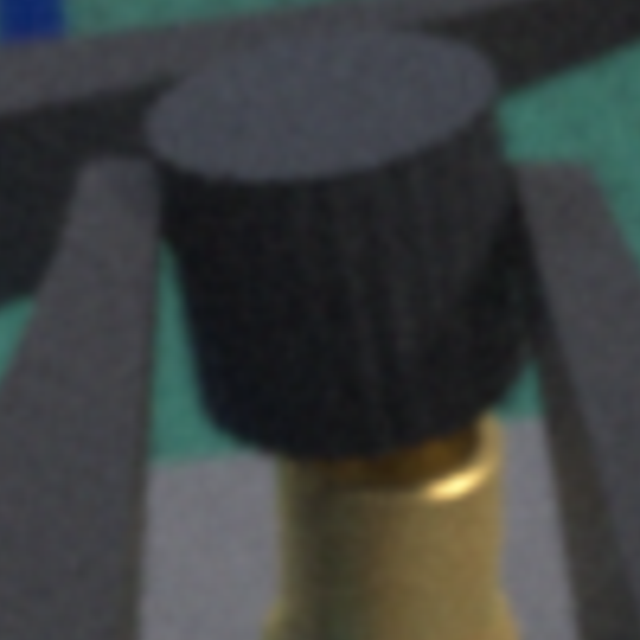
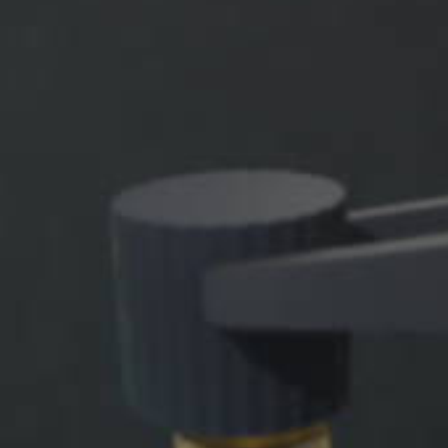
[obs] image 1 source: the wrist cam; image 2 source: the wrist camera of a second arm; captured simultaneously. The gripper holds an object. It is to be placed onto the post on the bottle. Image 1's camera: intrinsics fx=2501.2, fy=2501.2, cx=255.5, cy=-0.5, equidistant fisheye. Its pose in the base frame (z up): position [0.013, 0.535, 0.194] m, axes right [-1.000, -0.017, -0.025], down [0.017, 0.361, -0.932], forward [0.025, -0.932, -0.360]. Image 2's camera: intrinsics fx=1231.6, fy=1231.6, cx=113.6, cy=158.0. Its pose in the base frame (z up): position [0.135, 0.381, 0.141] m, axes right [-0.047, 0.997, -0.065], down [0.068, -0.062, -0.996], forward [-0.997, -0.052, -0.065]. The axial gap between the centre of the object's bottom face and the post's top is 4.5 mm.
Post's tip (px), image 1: (389, 435)
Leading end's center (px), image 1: (363, 371)
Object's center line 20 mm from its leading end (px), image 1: (320, 108)
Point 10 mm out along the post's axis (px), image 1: (389, 308)
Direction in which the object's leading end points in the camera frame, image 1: [0.16, 0.92, 0.35]
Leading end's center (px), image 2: (238, 390)
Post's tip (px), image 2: (250, 428)
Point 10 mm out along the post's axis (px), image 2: (245, 333)
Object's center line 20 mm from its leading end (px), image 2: (227, 201)
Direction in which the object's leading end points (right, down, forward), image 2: [0.07, 0.98, 0.20]
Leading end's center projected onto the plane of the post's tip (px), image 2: (240, 434)
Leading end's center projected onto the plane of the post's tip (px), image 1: (363, 427)
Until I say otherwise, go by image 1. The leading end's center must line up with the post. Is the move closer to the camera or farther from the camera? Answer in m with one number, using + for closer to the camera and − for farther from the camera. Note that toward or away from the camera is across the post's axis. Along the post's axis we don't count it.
0.0011
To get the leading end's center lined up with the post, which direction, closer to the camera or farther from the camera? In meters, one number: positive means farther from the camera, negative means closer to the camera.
-0.0011
